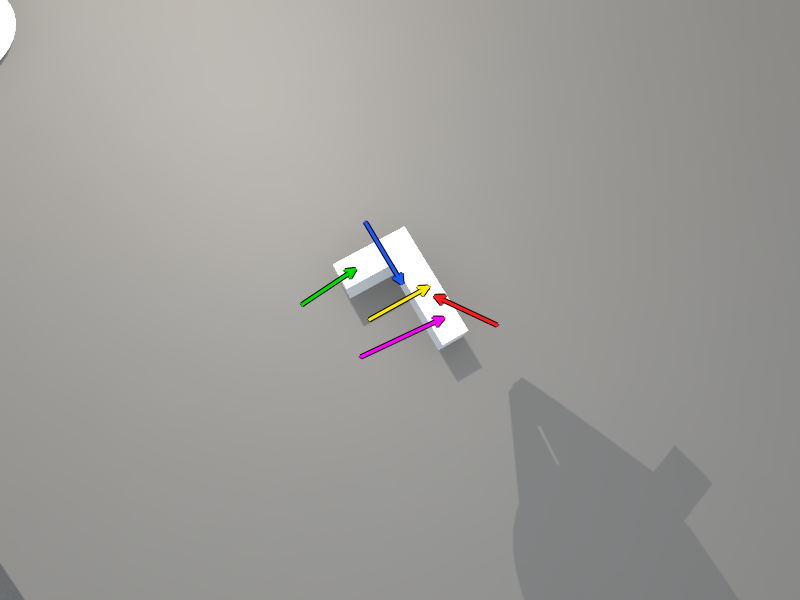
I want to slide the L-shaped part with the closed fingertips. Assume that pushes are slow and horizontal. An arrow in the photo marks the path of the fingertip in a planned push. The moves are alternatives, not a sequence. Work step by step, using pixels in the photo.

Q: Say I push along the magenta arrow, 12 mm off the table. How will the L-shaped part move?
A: Center of mass: (404, 283)
Path: (361, 356) to (442, 318)
Looking along the push, its line passes 30 mm right of the center of mass.
Pushing on the right turns it counterclockwise.
Answer: It slides, and turns counterclockwise by about 20° (seen from above).

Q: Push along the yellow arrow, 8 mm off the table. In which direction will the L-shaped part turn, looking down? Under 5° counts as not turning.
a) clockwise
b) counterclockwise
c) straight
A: Center of mass: (404, 283)
Path: (369, 319) to (427, 287)
Looking along the push, its line passes 8 mm right of the center of mass.
Pushing on the right turns it counterclockwise.
Answer: b
